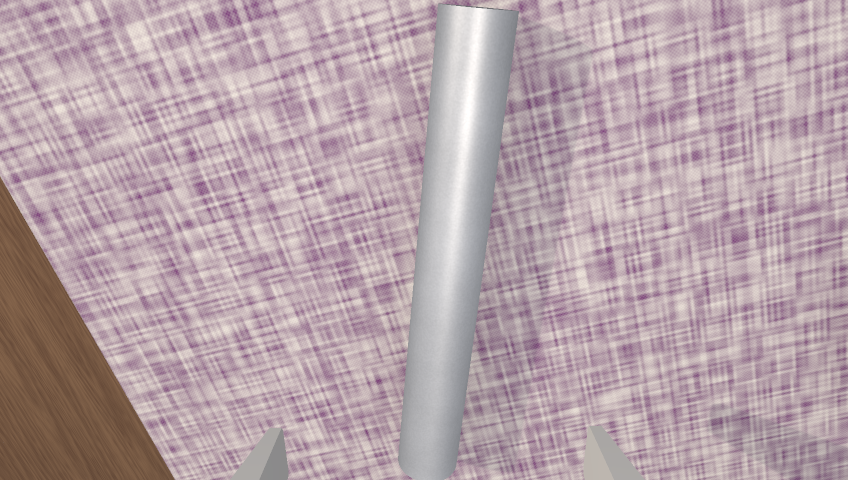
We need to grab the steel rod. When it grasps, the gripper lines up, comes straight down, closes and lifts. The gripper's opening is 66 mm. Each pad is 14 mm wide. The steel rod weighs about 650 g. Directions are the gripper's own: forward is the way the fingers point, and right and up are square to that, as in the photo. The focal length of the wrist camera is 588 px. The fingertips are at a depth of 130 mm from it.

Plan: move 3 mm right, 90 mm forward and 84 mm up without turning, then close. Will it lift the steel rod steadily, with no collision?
No
